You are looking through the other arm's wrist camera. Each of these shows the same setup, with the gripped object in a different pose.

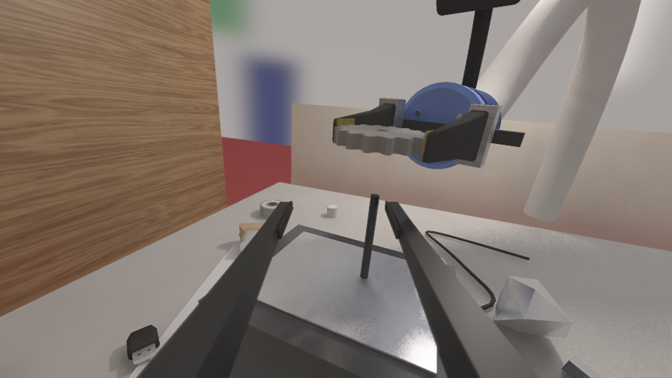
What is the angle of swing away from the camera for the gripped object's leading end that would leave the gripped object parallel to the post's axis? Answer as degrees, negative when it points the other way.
-3

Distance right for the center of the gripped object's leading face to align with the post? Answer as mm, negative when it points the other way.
0.9

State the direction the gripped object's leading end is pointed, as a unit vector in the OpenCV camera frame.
[-0.06, 0.92, 0.38]

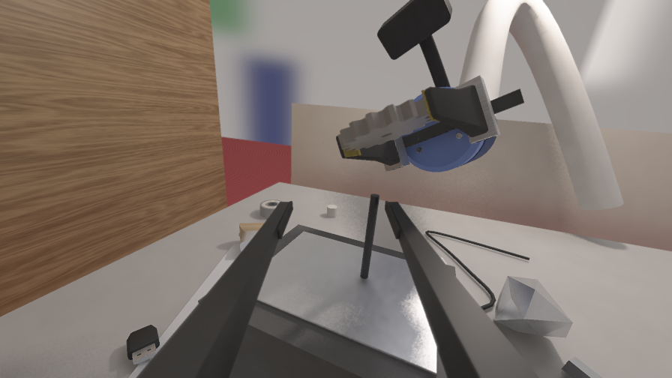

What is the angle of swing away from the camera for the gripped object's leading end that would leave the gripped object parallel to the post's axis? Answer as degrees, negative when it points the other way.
16

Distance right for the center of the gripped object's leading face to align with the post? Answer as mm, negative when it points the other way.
-1.8

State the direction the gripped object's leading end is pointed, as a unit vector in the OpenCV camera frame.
[0.29, 0.96, 0.00]

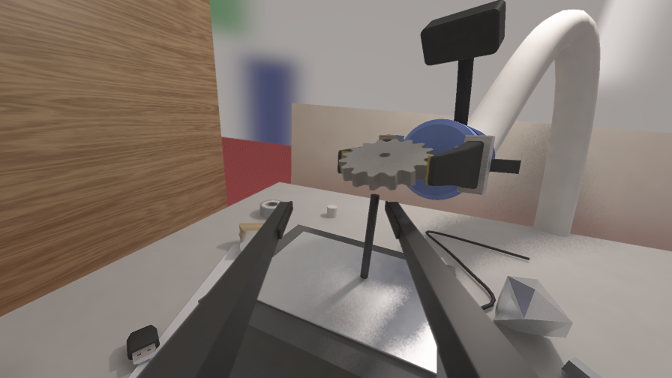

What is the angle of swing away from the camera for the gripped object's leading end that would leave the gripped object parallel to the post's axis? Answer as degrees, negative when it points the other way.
-14

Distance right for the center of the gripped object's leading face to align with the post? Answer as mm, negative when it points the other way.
-3.7

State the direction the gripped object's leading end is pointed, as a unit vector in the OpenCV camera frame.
[0.15, 0.85, 0.50]

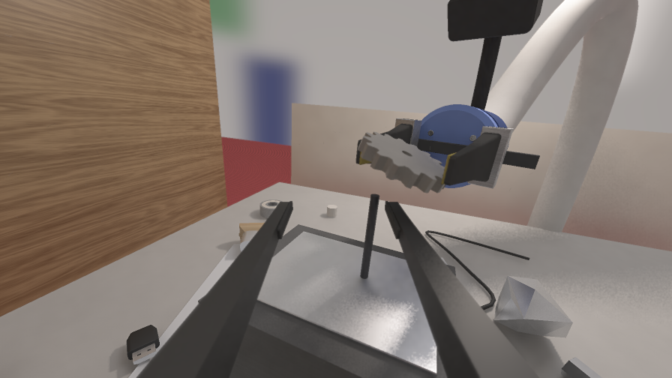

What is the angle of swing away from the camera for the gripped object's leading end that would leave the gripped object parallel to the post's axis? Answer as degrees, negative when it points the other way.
-8

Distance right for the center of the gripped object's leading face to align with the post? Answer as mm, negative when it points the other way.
-11.9

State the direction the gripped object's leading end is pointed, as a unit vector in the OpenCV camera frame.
[-0.35, 0.79, 0.50]

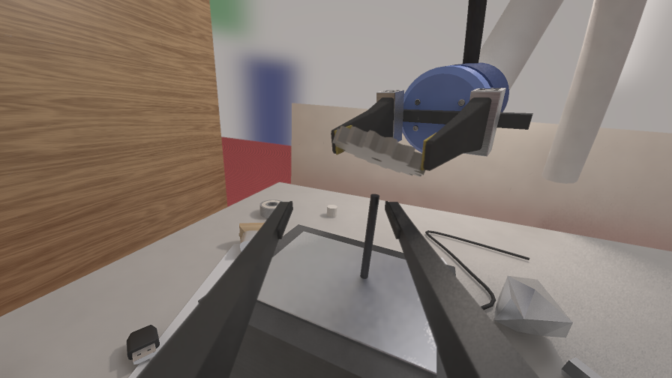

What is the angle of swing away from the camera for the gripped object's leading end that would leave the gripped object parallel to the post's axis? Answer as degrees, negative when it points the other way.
19

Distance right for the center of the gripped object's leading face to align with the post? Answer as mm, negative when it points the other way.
1.9

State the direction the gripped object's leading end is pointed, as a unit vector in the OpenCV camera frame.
[-0.36, 0.93, 0.05]

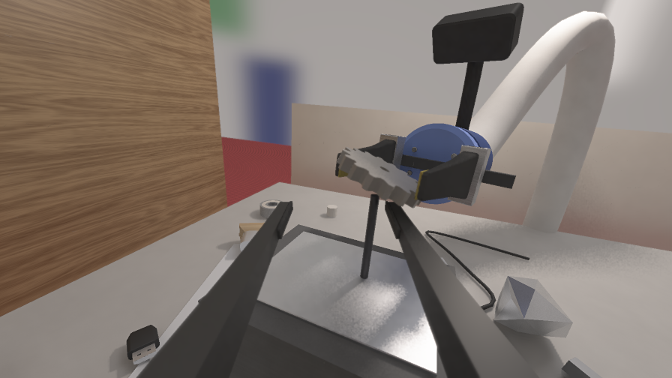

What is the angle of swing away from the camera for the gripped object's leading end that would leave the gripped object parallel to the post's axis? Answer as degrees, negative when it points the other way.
-1

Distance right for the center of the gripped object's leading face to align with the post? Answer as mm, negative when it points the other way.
-0.4

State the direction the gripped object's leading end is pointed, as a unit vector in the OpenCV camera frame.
[-0.42, 0.83, 0.38]

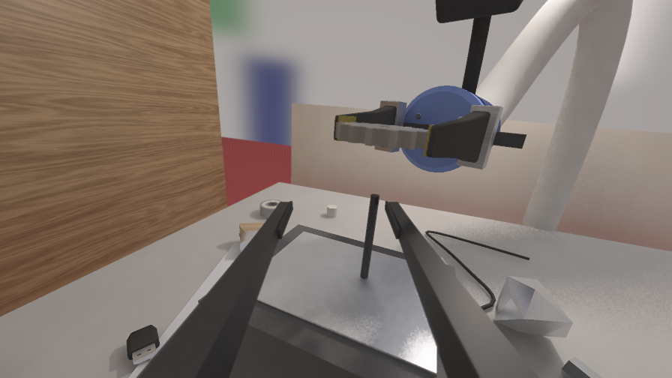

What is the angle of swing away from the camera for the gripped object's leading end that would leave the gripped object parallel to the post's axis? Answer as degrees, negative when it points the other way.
0

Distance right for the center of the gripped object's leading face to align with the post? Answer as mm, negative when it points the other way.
0.0

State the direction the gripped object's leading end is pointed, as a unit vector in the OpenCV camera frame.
[-0.08, 0.94, 0.33]

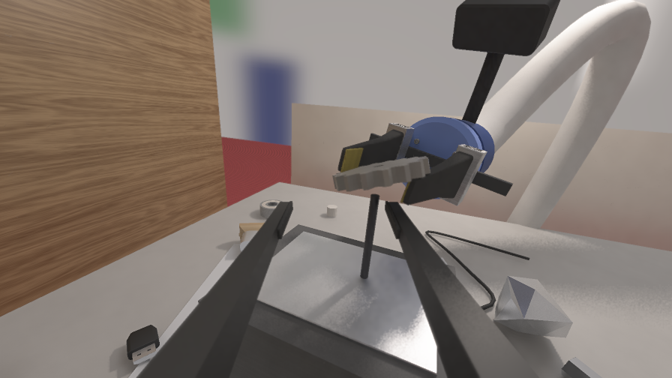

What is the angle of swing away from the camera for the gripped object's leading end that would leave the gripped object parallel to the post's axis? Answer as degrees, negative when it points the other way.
7

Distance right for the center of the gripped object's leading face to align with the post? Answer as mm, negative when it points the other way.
-1.9

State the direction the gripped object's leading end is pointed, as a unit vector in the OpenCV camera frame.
[0.20, 0.96, 0.16]
